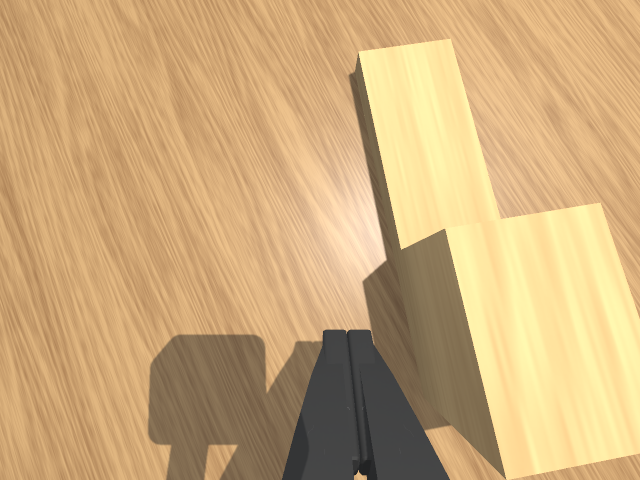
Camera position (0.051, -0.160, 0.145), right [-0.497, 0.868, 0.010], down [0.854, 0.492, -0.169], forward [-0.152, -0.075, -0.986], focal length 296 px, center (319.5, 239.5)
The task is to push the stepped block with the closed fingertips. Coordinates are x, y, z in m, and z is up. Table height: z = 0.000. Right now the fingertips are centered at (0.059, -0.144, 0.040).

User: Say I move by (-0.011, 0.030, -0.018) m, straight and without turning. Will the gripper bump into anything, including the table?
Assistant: Yes.

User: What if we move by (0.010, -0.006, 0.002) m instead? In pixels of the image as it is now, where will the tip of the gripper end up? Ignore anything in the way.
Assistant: (315, 356)
